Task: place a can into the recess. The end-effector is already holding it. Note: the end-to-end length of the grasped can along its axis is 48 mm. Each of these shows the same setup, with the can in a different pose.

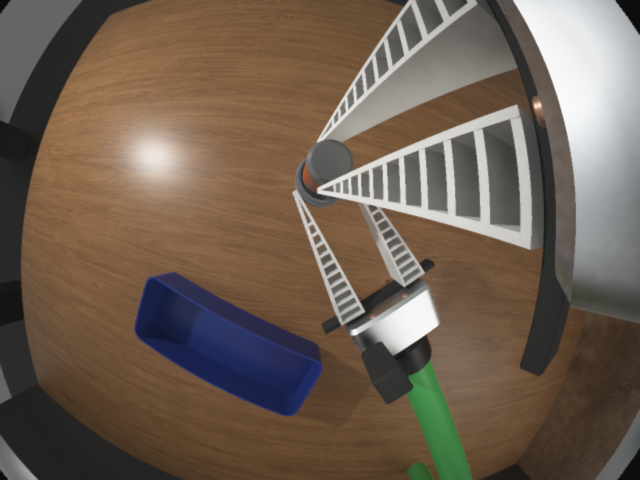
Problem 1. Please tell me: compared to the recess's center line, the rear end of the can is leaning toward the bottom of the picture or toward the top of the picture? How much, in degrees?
0°
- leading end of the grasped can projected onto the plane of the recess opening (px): x=320, y=176

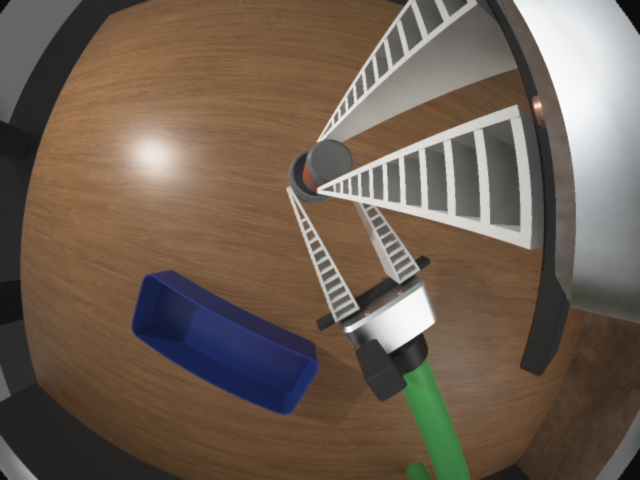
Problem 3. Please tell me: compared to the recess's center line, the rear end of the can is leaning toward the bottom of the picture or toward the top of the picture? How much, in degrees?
0°
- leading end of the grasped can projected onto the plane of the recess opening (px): x=320, y=177

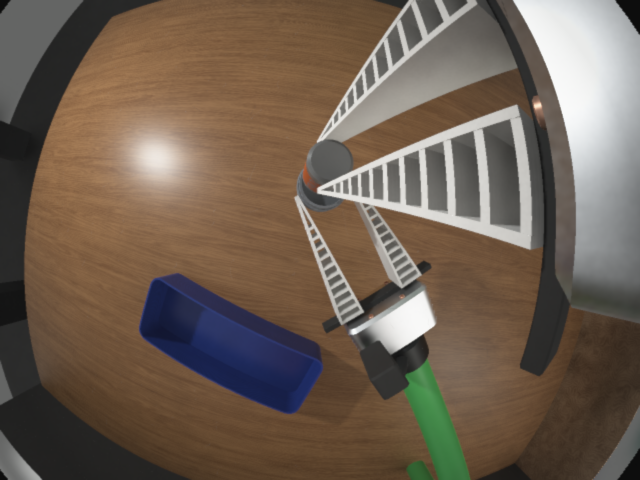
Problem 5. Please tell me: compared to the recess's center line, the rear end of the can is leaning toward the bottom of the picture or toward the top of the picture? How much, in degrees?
0°
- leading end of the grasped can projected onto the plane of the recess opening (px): x=318, y=179

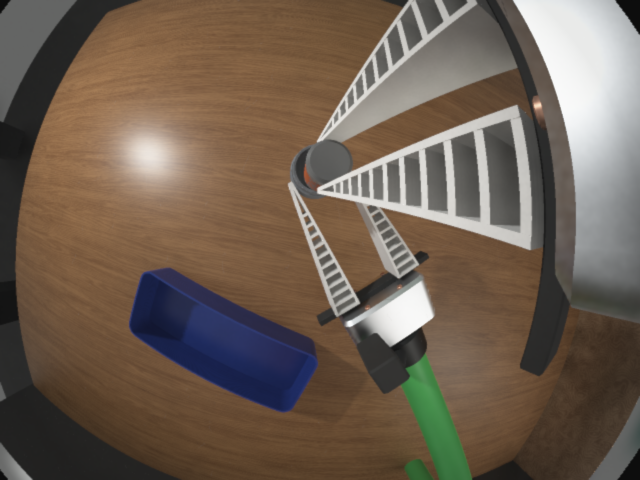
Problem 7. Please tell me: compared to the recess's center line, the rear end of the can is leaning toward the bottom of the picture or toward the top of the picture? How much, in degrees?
1° down
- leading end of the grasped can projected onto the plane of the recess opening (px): x=320, y=176

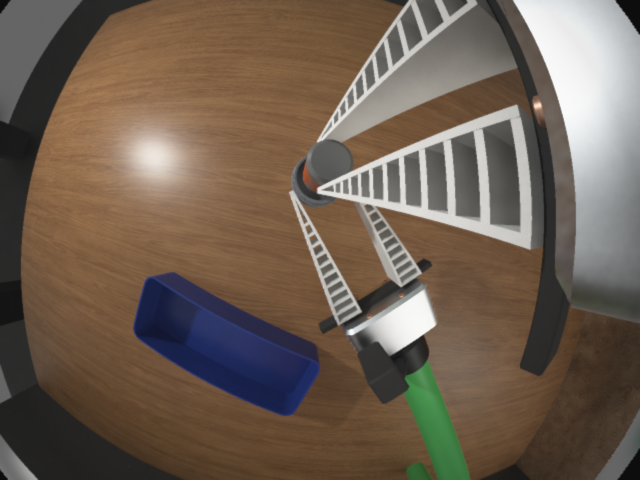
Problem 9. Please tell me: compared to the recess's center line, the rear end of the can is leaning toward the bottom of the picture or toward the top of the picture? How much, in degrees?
0°
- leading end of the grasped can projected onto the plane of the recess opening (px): x=319, y=177

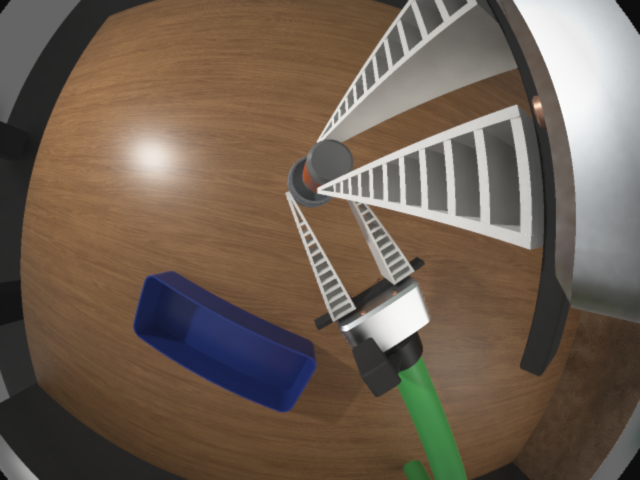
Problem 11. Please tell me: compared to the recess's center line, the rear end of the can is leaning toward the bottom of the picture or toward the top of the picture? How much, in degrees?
0°
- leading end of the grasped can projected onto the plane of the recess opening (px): x=318, y=179

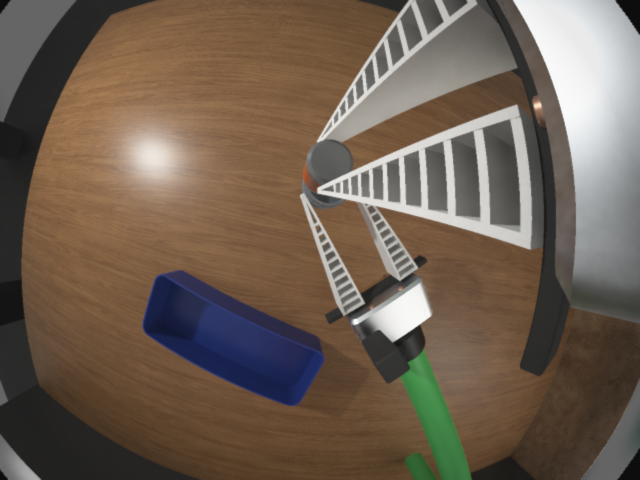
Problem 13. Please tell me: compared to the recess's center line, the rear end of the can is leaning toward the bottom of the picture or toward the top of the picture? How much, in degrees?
0°
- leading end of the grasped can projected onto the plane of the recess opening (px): x=316, y=181

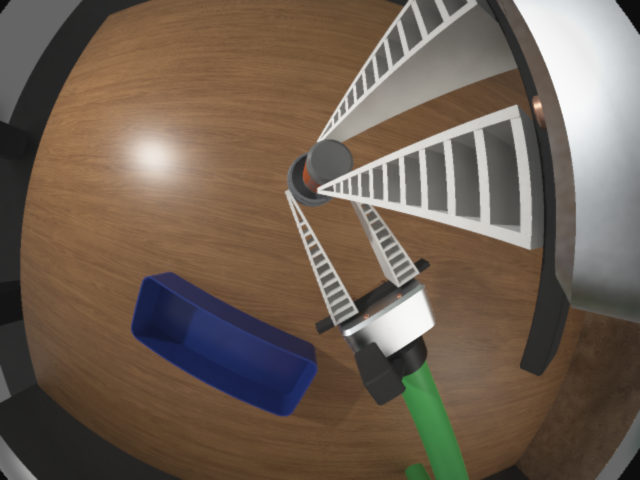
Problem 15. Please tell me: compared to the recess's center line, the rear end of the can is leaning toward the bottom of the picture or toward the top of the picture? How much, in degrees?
0°
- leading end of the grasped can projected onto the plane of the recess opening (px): x=320, y=177
